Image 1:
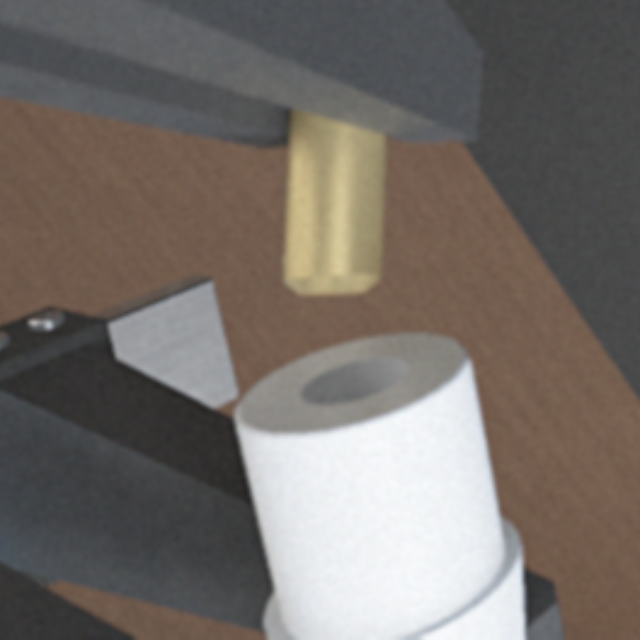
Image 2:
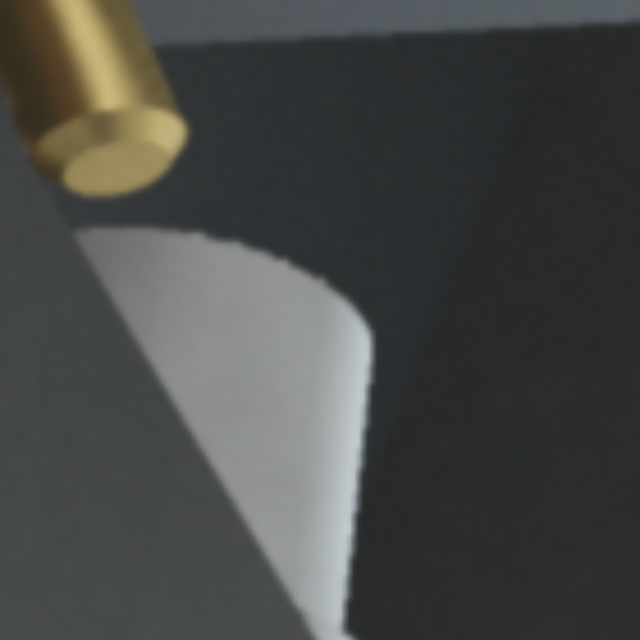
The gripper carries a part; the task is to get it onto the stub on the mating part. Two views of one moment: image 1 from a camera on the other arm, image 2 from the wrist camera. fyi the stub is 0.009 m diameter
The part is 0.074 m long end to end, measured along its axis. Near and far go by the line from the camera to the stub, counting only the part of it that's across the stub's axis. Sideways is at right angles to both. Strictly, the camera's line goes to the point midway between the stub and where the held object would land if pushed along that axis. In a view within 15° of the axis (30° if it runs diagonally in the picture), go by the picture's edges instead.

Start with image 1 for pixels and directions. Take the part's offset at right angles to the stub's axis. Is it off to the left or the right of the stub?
right
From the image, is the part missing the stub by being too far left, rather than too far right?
No
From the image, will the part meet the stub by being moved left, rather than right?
Yes
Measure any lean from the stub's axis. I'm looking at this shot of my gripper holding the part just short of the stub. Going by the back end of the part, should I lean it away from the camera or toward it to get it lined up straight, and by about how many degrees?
Toward the camera, 23°
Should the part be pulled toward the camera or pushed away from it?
pushed
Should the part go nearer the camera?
No
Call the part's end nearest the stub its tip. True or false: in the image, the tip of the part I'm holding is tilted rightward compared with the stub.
False
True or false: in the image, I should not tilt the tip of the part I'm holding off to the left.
True
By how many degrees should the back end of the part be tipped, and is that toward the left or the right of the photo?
12°, toward the left.
